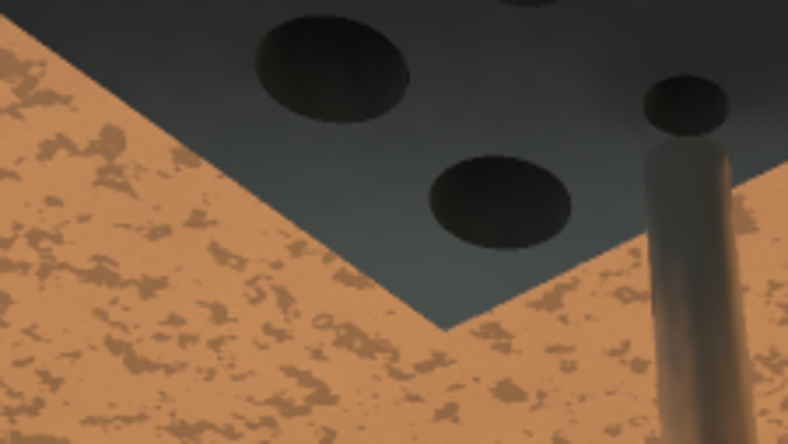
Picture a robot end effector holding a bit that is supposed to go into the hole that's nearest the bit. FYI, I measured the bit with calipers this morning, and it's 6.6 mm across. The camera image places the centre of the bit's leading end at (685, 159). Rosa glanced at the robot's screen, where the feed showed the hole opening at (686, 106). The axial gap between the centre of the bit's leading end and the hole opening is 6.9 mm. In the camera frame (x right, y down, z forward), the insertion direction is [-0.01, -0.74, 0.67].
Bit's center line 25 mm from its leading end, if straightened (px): (679, 431)
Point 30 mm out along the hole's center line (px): (679, 419)
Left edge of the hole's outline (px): (642, 105)
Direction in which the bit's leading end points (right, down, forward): [-0.09, -0.74, 0.67]
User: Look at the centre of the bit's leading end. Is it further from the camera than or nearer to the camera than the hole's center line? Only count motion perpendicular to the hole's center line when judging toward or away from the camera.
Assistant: Nearer
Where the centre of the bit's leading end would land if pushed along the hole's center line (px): (686, 94)
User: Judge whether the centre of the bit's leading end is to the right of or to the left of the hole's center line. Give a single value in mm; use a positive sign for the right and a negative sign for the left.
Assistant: 0.0
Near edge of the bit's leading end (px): (685, 136)
